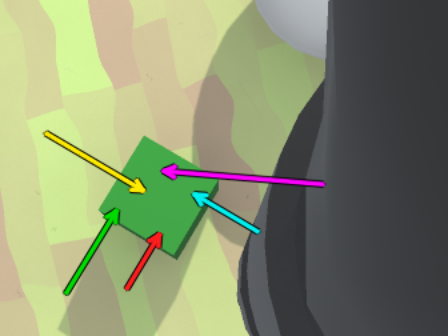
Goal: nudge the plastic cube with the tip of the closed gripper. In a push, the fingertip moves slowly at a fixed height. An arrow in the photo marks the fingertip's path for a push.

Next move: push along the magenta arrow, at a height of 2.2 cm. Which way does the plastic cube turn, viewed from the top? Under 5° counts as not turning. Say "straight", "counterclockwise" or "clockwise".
counterclockwise
